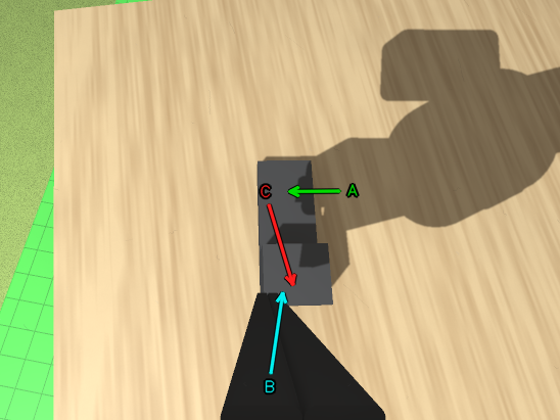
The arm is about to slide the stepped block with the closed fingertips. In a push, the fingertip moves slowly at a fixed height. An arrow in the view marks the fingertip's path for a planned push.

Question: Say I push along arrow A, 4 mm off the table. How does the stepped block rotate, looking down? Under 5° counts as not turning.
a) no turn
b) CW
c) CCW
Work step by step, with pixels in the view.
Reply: The push goes from (338, 191) to (290, 191).
In the view, it goes mostly left.
The center of mass is at (289, 248).
The push's line passes above the center of mass.
Pushing left, above the center of mass, turns it counterclockwise.
Answer: c
